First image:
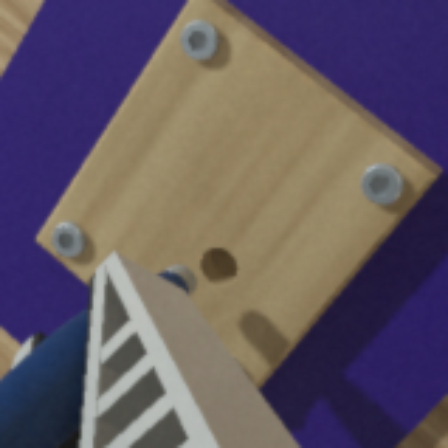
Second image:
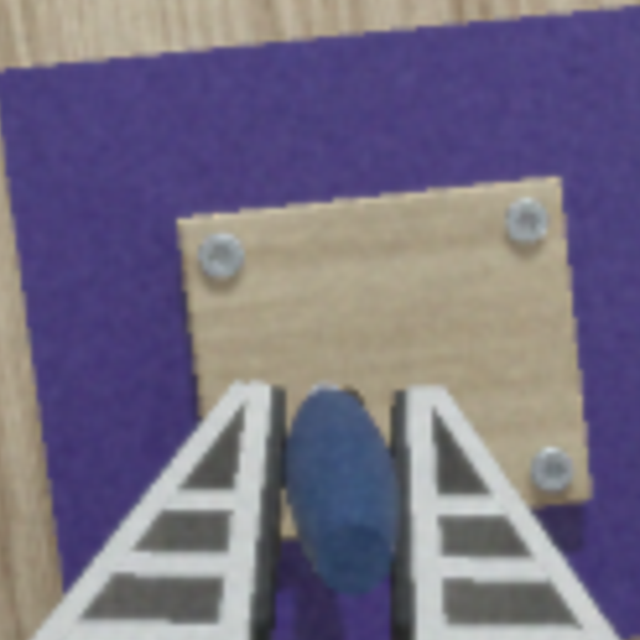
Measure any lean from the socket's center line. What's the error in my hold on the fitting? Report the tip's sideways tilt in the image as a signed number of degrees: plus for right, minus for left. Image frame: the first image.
-2°
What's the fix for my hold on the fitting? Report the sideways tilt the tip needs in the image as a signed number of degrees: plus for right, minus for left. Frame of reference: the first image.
2°
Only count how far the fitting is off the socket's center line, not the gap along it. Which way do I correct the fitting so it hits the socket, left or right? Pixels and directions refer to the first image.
right
